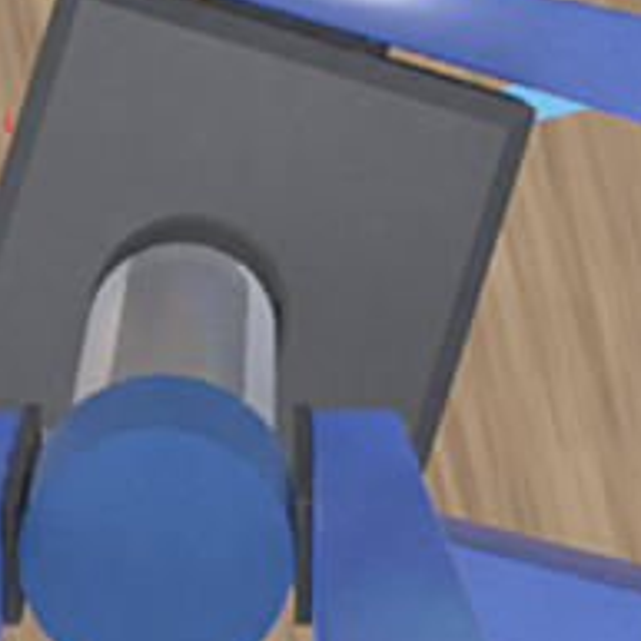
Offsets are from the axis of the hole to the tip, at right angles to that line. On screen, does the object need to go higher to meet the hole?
No
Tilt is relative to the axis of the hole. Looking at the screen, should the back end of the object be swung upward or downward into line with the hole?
upward
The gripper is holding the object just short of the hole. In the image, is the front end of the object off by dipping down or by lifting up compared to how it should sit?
up
